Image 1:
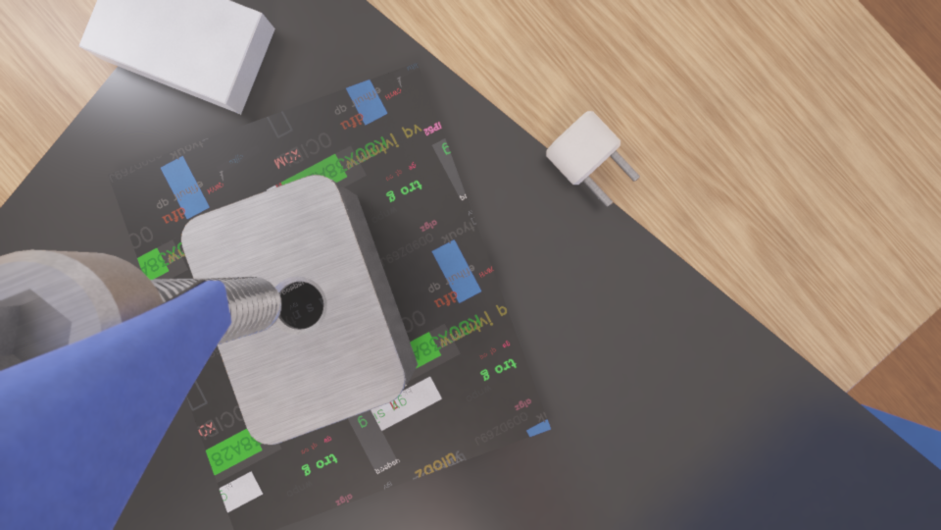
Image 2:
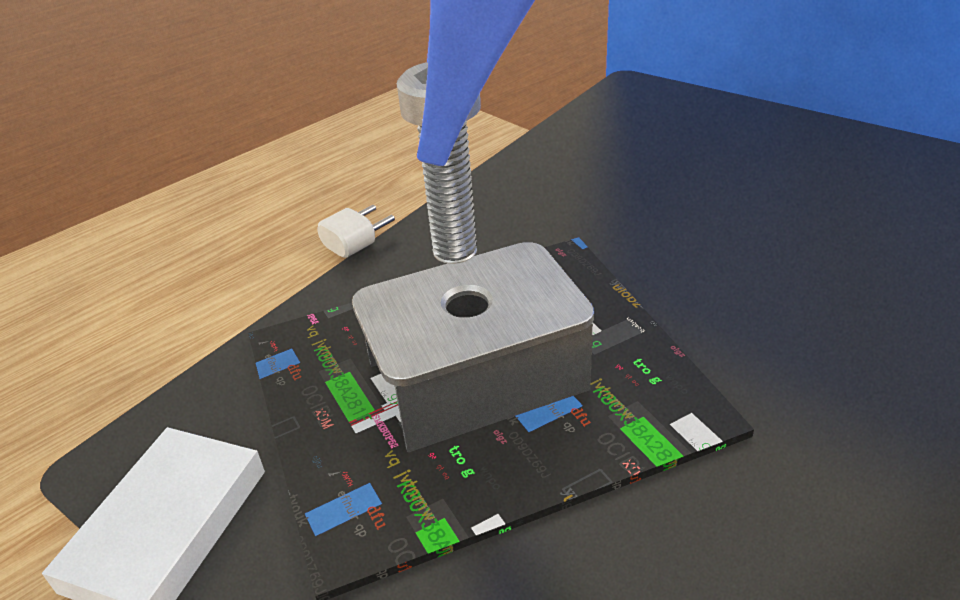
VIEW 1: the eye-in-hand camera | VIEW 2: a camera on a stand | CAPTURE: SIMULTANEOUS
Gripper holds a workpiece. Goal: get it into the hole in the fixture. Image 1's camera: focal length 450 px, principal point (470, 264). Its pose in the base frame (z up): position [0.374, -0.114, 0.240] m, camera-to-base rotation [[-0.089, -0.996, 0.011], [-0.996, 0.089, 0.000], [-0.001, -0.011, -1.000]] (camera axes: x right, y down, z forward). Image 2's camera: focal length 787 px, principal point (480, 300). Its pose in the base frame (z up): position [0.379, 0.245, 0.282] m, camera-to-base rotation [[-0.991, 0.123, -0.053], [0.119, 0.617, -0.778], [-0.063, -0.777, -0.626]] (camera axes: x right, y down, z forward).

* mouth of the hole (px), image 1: (297, 305)
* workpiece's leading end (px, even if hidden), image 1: (254, 304)
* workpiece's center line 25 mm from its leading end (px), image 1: (213, 311)
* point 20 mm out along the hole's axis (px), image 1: (277, 310)
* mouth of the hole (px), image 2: (466, 300)
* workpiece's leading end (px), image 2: (455, 251)
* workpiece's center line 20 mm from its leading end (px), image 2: (451, 213)
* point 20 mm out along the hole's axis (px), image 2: (463, 266)
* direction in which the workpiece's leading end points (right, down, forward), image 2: [0.06, 0.78, 0.63]
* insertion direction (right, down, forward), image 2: [0.06, 0.78, 0.63]
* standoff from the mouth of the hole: 30.7 mm
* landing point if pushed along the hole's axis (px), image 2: (460, 305)
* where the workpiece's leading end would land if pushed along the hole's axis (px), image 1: (289, 298)
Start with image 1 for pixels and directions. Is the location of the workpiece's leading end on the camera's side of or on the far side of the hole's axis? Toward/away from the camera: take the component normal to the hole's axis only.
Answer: far side
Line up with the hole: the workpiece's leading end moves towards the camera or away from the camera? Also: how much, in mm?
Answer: 2.7 mm towards
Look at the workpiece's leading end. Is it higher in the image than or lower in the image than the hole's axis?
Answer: higher
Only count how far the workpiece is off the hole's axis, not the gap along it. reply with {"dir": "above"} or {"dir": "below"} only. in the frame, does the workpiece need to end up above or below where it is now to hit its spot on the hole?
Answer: {"dir": "below"}
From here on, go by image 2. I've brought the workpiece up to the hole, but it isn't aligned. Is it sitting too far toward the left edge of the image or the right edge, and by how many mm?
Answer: The left edge, 3.0 mm
